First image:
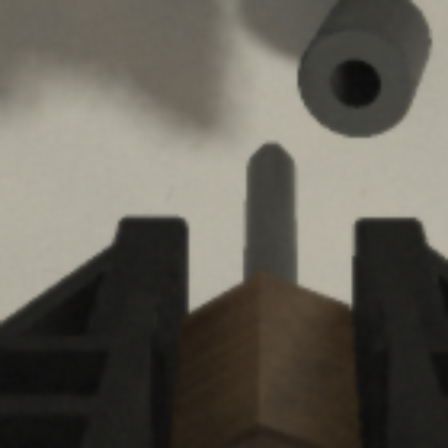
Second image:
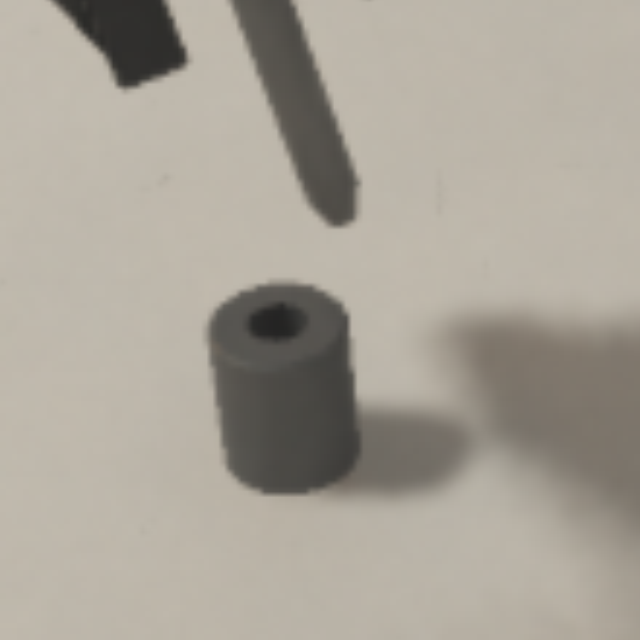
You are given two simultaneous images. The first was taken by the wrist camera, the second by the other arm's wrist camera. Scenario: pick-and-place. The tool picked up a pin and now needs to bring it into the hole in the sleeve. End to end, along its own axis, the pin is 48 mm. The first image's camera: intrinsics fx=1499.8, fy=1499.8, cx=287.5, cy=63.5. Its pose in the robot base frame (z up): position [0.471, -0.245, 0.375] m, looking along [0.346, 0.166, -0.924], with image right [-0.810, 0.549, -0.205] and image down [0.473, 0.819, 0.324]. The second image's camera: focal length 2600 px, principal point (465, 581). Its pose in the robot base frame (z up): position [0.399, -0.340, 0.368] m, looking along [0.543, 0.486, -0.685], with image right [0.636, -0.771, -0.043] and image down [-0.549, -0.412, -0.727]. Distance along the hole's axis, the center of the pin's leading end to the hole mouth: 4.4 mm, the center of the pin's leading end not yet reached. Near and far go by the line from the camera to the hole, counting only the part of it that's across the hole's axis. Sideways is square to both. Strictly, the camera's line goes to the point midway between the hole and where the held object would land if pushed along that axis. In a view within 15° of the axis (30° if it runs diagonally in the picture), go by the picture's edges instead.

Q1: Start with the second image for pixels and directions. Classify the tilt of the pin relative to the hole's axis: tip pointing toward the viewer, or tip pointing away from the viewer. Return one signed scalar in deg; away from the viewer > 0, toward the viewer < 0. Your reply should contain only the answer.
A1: -6

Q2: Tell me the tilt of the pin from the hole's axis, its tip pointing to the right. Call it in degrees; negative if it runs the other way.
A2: +13

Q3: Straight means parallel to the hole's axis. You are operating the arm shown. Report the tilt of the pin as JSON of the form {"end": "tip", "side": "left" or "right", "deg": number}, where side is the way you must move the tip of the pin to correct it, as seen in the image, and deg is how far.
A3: {"end": "tip", "side": "left", "deg": 13}

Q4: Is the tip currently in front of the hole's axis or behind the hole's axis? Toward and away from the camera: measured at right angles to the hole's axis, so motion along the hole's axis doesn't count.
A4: behind

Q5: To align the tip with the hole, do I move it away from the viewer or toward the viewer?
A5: toward
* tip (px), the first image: (271, 153)
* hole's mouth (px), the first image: (355, 83)
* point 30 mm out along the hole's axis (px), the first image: (294, 210)
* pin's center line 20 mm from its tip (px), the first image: (270, 273)
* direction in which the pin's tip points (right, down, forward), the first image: [-0.01, -0.47, 0.88]
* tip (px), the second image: (342, 219)
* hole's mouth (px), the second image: (277, 322)
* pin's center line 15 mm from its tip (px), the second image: (284, 62)
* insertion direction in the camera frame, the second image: [0.04, 0.73, 0.68]
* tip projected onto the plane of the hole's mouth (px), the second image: (346, 261)
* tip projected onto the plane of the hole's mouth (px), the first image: (280, 136)
